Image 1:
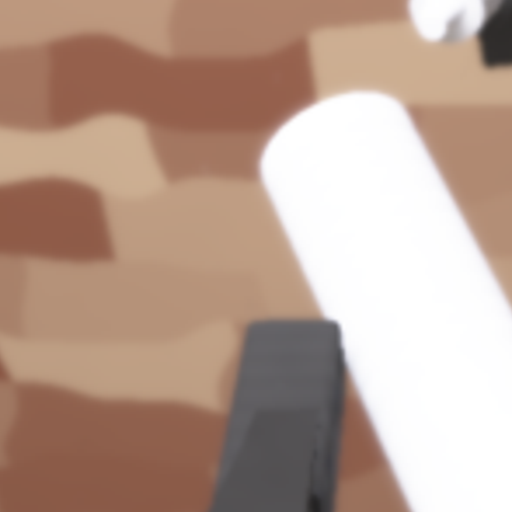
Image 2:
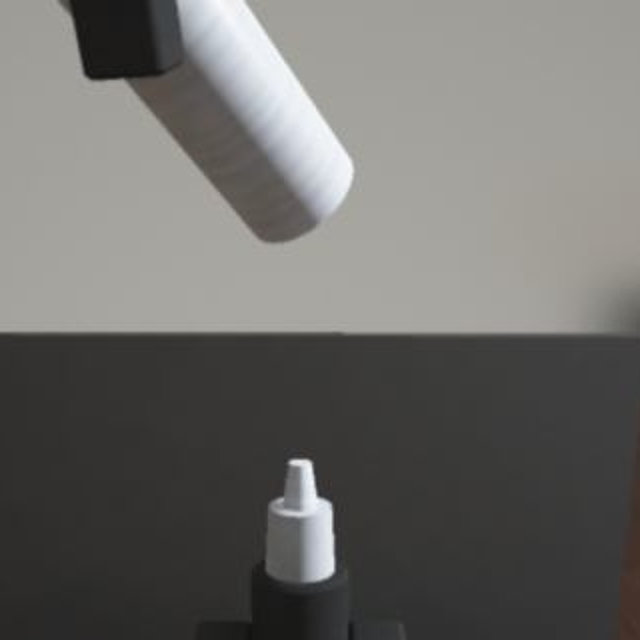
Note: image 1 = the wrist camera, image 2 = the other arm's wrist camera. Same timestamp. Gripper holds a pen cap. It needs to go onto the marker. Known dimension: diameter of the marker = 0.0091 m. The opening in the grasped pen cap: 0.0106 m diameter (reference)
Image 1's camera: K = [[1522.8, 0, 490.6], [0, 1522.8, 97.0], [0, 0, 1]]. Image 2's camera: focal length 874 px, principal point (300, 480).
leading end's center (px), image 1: (335, 147)
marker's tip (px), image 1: (432, 26)
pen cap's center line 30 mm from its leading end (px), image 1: (476, 433)
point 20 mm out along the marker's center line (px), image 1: (374, 97)
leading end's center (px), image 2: (302, 198)
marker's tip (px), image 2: (299, 462)
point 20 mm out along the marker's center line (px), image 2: (299, 304)
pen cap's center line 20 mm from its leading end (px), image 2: (196, 58)
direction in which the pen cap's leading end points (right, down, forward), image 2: [0.53, 0.48, 0.69]
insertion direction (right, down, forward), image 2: [0.00, 0.96, 0.30]
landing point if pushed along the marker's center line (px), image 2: (301, 463)
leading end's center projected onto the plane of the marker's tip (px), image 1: (435, 24)
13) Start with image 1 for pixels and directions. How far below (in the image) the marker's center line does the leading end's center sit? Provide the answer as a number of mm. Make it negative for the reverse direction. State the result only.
-0.3
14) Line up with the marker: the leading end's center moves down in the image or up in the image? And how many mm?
down, 0.3 mm
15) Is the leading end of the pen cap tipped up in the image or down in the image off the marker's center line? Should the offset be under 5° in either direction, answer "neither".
up
